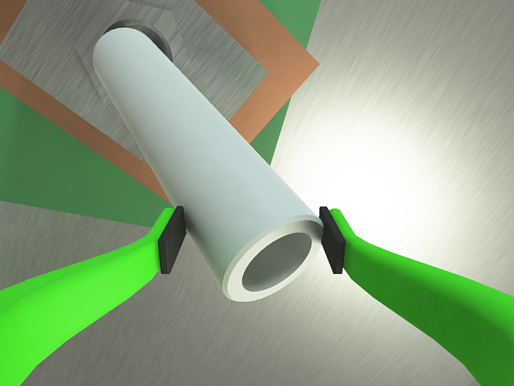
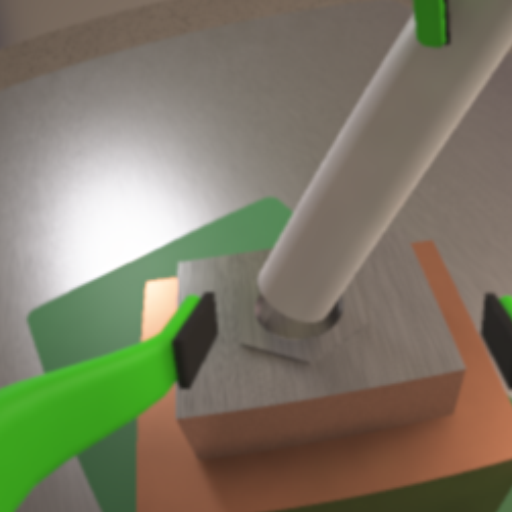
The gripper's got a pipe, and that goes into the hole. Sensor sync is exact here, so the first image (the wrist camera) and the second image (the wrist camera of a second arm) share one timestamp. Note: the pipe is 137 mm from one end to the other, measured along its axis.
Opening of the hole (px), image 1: (136, 58)
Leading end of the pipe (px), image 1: (126, 61)
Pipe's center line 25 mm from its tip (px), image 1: (142, 82)
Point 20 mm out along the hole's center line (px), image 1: (127, 61)
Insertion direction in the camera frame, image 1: [-0.12, -0.40, 0.91]
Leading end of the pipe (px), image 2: (294, 293)
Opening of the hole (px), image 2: (299, 305)
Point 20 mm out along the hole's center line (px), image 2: (295, 270)
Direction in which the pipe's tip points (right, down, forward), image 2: [-0.50, 0.72, 0.48]
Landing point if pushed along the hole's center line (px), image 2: (296, 310)
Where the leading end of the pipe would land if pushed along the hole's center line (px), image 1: (131, 60)
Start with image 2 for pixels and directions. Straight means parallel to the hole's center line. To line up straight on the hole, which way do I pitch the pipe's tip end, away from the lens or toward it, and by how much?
Away from the lens, 4.7°
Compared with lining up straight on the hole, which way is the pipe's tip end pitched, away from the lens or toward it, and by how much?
Toward the lens, 4.7°
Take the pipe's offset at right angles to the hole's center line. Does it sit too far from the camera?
No.
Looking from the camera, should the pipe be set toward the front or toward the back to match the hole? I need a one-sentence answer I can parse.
It should be set toward the back.
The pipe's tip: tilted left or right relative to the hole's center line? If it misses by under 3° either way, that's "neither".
Left
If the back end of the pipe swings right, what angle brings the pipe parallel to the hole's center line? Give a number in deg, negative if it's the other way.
-31.0
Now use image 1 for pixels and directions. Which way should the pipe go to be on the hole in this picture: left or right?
right
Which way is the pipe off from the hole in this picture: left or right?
left
